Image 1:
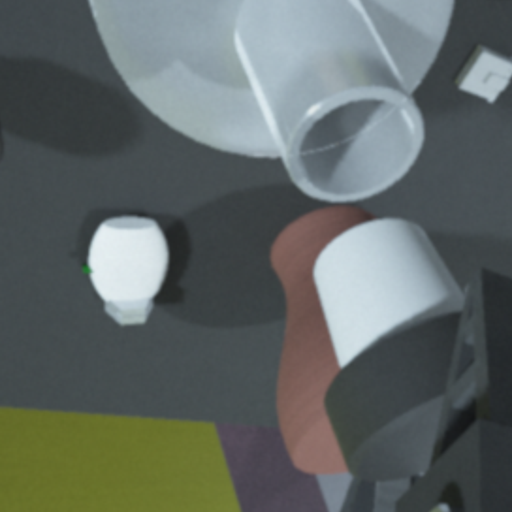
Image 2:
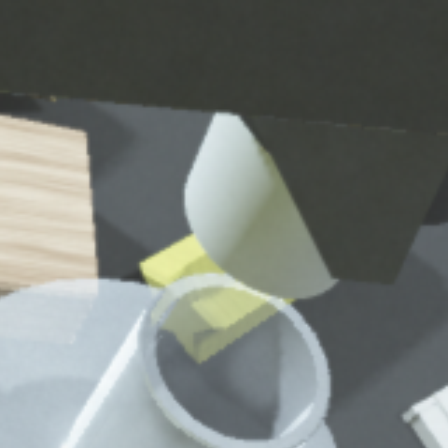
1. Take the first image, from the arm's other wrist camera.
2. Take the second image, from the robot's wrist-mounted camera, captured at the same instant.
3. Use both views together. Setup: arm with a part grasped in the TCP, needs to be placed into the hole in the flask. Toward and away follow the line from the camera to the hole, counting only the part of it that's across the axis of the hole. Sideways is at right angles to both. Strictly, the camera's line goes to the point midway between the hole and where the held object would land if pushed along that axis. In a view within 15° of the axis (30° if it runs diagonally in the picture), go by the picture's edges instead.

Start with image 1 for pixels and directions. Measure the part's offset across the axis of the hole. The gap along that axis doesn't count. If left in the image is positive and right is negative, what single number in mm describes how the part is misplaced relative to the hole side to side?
+5.8 mm
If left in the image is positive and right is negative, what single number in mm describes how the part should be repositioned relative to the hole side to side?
-5.8 mm
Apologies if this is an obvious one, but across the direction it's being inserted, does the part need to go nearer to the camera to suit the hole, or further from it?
further
